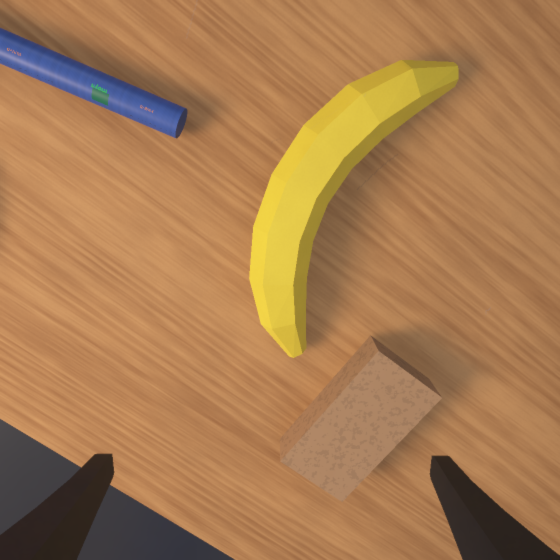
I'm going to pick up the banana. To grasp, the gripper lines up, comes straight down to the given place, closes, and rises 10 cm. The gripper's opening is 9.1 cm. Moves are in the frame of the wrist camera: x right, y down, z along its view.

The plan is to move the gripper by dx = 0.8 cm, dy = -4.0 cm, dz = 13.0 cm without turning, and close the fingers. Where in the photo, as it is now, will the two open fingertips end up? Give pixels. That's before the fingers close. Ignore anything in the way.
[211, 302] and [368, 303]

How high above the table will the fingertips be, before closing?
0.5 cm

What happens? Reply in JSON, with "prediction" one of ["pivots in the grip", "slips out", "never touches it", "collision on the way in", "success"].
{"prediction": "success"}
